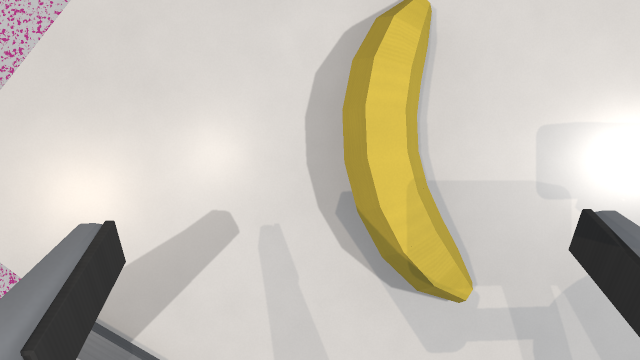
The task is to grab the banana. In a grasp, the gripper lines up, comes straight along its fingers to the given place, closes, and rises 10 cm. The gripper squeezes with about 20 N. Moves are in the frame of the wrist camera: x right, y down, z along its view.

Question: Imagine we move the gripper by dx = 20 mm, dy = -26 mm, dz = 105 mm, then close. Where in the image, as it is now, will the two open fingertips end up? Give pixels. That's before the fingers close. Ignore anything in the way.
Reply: (266, 153) and (490, 148)

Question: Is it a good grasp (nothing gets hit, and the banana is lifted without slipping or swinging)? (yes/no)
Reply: yes

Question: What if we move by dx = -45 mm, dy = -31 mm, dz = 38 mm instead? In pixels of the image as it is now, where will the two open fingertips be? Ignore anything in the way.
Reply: (29, 122) and (364, 116)

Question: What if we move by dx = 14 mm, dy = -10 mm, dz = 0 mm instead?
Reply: (185, 196) and (636, 186)

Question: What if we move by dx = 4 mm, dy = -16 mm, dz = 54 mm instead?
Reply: (202, 172) and (499, 166)
